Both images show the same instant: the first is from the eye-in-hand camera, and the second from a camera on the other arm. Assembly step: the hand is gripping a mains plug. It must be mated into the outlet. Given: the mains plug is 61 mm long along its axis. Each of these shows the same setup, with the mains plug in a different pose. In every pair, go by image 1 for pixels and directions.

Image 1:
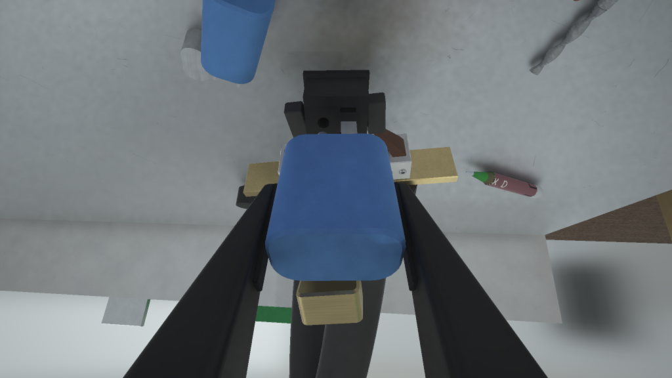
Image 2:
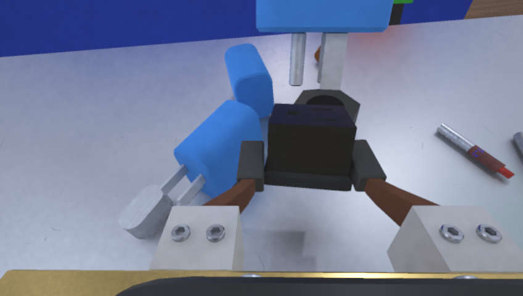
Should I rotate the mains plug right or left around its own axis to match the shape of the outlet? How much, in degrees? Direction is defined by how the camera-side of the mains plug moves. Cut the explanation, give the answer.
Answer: 0 deg

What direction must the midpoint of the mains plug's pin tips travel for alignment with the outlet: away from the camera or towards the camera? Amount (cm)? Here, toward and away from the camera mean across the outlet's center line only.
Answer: 0.00 cm
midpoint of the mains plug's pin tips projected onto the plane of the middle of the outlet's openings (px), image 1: (336, 122)

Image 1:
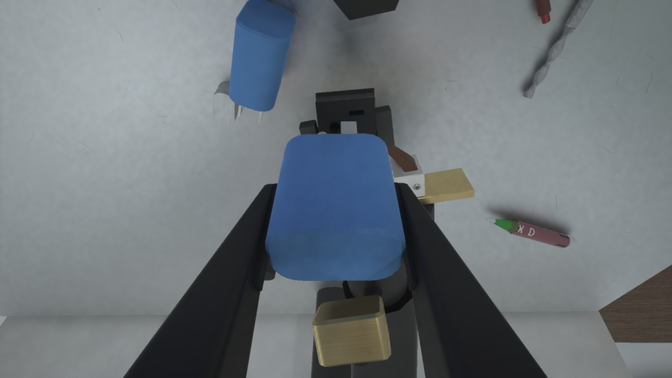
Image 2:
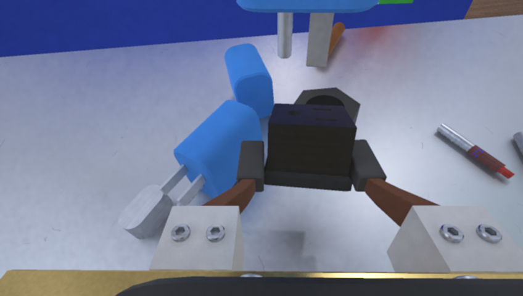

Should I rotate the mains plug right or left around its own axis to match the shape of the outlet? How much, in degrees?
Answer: left, 4 deg

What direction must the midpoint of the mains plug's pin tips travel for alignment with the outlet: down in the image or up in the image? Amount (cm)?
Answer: down, 0.09 cm
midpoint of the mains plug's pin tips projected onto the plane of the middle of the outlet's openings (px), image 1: (337, 125)

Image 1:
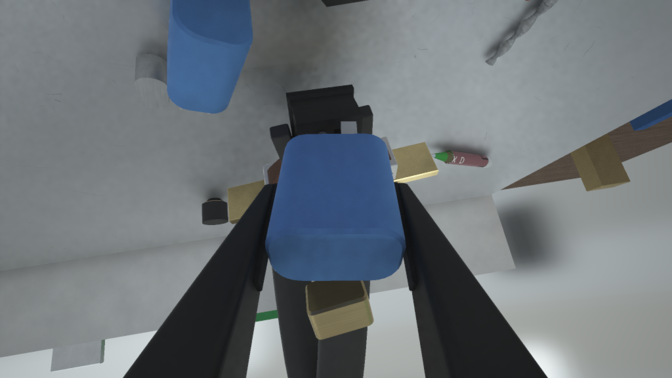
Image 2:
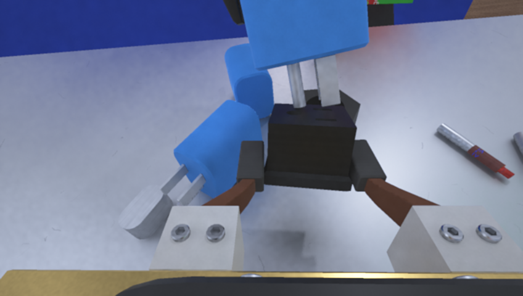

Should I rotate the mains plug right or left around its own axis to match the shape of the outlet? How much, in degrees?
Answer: 0 deg

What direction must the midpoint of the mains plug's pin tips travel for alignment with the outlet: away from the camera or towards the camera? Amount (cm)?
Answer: away, 0.49 cm
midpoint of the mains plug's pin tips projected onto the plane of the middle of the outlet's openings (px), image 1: (335, 132)

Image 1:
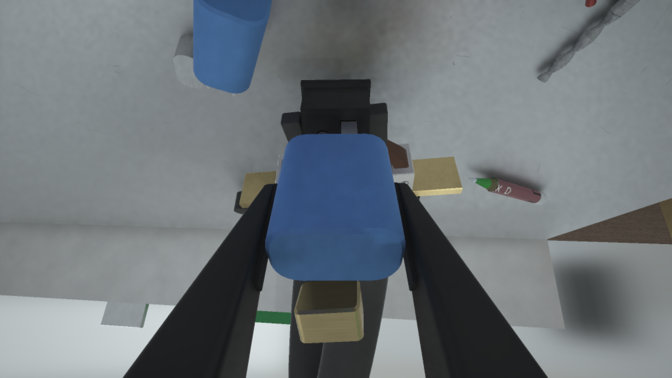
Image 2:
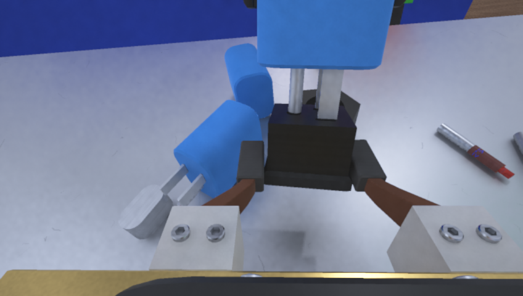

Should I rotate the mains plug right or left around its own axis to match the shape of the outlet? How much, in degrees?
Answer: 0 deg

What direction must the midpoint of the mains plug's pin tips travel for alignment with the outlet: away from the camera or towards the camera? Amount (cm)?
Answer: 0.00 cm
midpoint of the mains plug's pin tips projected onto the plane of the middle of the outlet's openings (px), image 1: (336, 135)

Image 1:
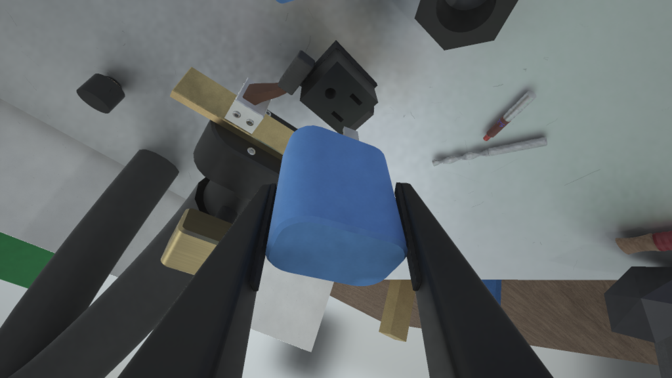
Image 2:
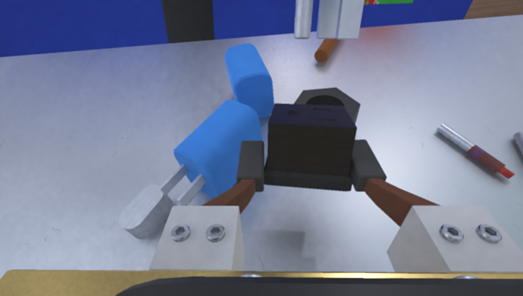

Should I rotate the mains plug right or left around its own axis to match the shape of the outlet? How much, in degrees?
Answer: right, 21 deg

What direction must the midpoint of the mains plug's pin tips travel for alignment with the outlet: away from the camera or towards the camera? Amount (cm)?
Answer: towards, 0.40 cm
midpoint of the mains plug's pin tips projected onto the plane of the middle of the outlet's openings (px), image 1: (332, 109)
